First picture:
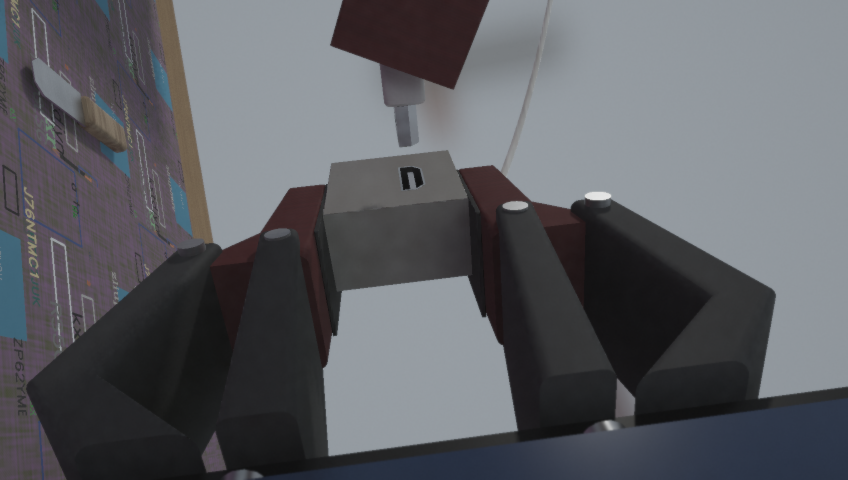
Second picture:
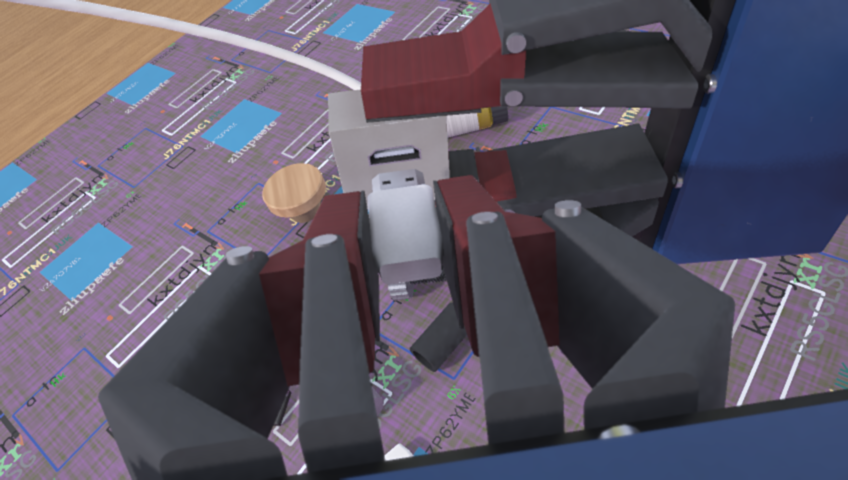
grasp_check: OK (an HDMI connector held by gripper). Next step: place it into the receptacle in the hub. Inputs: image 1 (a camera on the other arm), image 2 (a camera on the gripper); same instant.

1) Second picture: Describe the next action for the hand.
It's lined up and straight, so guide it straight in.
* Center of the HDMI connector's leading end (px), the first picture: [407, 137]
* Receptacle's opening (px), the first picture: [411, 177]
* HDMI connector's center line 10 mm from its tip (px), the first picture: [402, 92]
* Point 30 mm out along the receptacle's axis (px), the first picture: [397, 42]
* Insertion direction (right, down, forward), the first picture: [0.08, 0.88, 0.46]
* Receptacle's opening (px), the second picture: [394, 155]
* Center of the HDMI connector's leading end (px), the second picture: [397, 177]
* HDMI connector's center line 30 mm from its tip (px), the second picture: [409, 259]
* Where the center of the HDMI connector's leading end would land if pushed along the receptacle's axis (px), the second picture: [394, 155]
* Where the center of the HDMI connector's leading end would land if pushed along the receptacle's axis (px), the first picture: [411, 177]
